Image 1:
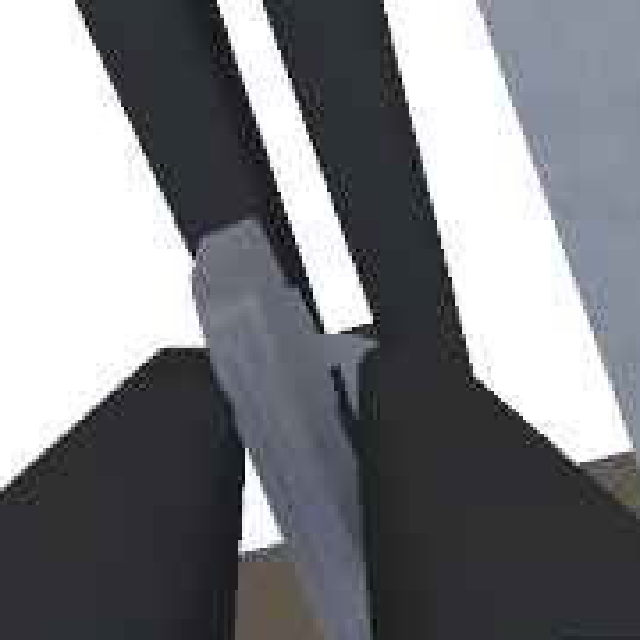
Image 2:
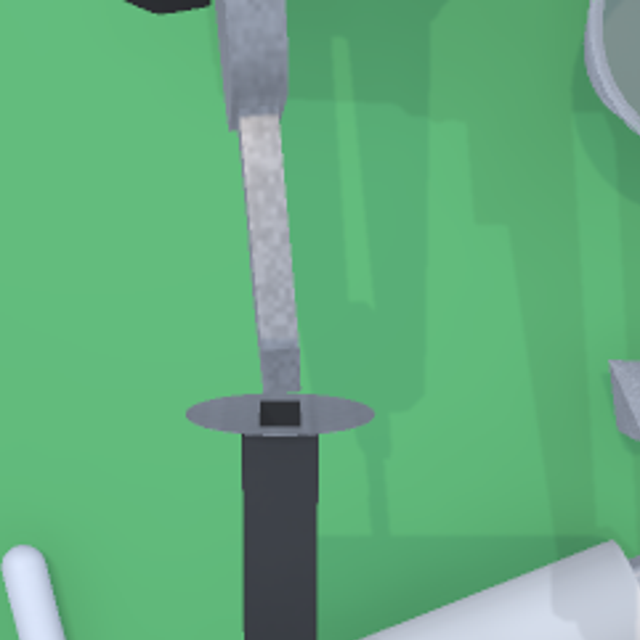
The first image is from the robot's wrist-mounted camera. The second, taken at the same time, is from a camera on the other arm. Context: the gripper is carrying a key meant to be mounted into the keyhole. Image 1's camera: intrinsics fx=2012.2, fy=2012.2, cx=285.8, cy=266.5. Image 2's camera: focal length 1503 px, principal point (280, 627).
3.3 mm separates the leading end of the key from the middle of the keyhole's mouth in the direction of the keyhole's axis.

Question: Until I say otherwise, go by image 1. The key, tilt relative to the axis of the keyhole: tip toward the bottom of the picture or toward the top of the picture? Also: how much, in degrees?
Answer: Up, 8°
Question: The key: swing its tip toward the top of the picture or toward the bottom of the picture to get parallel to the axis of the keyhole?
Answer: Down
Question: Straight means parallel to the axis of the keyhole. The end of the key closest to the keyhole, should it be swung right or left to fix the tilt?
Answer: It should be swung right.
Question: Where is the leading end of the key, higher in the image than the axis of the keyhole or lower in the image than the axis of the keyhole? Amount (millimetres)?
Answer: Higher, 7.3 mm
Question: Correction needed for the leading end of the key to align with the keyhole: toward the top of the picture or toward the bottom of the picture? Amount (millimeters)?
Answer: Down, 7.3 mm
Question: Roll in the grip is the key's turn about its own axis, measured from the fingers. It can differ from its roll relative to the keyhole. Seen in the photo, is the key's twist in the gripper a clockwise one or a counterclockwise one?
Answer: It's a counterclockwise twist.
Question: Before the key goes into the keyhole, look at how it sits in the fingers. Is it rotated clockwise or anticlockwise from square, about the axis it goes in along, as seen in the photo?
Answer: It's rotated anticlockwise from square.
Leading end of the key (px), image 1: (300, 334)
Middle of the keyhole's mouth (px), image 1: (337, 424)
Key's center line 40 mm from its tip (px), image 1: (301, 477)
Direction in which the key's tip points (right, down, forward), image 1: [0.01, -0.17, 0.98]
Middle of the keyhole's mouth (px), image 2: (280, 413)
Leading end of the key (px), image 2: (281, 391)
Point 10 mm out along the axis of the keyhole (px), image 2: (280, 280)
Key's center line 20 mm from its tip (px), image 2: (254, 95)
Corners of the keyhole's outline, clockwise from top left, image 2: (260, 400), (300, 400), (301, 427), (258, 427)
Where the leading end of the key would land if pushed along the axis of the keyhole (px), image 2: (281, 437)
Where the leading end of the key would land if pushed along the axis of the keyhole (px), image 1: (306, 331)
